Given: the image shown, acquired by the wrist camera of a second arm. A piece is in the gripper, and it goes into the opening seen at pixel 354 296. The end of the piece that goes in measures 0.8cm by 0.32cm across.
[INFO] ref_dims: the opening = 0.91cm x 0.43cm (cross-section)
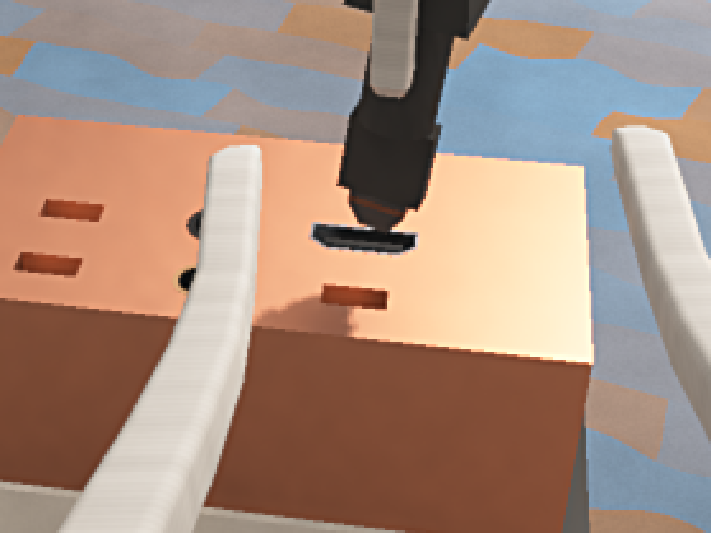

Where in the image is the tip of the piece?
[374, 225]
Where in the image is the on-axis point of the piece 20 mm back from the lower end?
[399, 102]
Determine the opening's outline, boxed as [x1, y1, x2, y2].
[319, 283, 389, 310]
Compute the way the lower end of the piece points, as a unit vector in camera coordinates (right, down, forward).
[-0.11, 0.81, 0.57]
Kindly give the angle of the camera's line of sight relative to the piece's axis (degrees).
54
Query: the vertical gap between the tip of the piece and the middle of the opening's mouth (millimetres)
7.6
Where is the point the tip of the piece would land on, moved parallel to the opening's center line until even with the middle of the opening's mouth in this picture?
[371, 269]
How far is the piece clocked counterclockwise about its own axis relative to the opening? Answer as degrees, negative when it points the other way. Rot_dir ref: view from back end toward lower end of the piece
-13
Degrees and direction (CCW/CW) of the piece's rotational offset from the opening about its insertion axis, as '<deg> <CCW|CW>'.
13 CW
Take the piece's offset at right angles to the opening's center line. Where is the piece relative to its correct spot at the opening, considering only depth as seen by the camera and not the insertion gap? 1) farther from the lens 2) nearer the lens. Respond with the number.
1
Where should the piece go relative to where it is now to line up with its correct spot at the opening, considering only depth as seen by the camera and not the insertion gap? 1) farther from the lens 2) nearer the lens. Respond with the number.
2
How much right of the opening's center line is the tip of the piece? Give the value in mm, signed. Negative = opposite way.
+2.1
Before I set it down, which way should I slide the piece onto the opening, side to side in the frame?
Left
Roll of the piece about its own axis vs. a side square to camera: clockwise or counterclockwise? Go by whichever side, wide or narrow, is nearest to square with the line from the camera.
Clockwise
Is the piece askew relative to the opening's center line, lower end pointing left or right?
Left
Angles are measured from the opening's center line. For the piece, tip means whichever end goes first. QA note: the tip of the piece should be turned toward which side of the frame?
Right
